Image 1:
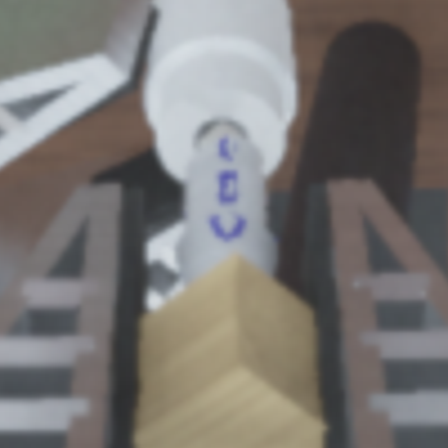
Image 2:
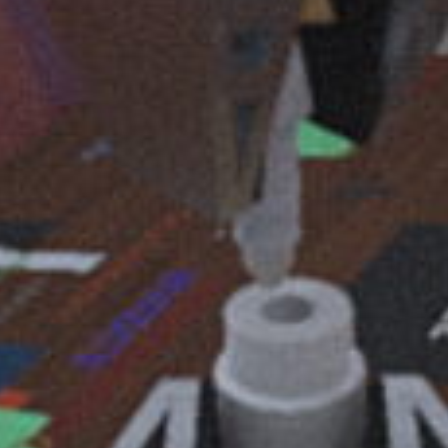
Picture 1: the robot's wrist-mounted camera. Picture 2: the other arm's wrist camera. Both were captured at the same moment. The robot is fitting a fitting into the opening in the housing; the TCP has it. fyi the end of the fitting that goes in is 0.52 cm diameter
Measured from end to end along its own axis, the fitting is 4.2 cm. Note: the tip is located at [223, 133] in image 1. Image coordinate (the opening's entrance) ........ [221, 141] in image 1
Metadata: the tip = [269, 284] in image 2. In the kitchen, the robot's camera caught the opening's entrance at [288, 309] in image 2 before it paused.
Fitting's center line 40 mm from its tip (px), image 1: [229, 423]
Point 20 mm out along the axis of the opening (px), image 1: [223, 268]
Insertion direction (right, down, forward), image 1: [-0.01, -0.69, 0.72]
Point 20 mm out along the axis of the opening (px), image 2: [282, 127]
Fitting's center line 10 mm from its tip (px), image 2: [266, 196]
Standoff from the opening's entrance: 2.0 mm
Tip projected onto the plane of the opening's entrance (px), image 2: [270, 300]
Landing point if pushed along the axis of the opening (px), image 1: [223, 121]
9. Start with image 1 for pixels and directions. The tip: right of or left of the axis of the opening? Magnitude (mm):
Right, 0.2 mm
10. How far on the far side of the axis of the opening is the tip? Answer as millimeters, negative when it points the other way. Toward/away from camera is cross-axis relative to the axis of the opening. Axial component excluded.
-2.7
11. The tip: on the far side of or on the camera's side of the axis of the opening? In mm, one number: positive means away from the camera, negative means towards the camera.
-2.7
